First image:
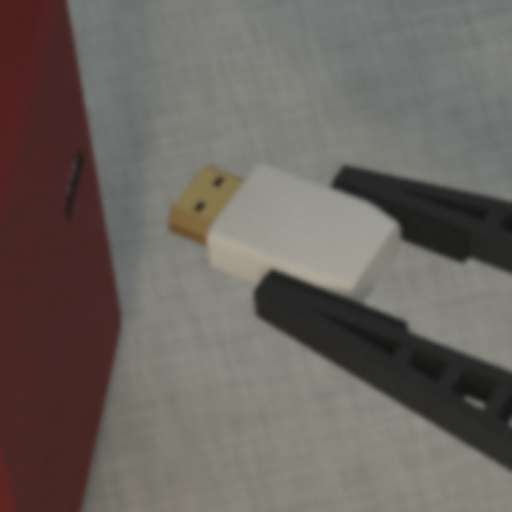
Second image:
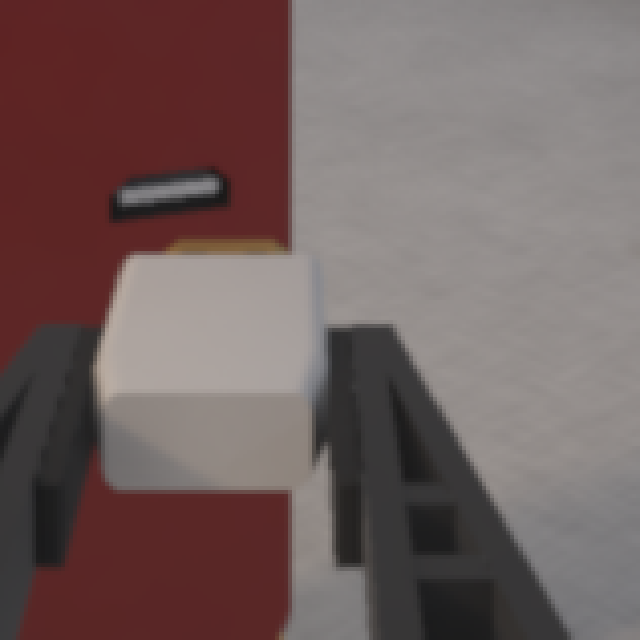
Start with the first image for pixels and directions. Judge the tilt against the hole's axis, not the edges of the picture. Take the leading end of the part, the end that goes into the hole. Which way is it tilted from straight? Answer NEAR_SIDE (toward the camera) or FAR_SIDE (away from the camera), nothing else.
FAR_SIDE
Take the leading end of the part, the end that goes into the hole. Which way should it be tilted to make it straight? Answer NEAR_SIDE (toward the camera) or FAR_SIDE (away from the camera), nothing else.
NEAR_SIDE
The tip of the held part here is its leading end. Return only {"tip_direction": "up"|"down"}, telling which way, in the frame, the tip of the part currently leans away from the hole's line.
{"tip_direction": "up"}
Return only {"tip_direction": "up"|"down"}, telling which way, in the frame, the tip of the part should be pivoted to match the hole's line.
{"tip_direction": "down"}
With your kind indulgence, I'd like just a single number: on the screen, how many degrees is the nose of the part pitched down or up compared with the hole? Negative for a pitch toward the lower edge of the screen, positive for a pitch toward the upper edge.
+16°
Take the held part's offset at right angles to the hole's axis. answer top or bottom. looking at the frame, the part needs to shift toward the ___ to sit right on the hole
top
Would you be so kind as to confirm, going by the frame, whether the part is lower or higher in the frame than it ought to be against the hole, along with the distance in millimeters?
Lower, 0.7 mm
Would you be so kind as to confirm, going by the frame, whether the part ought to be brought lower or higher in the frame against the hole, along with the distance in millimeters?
Higher, 0.7 mm
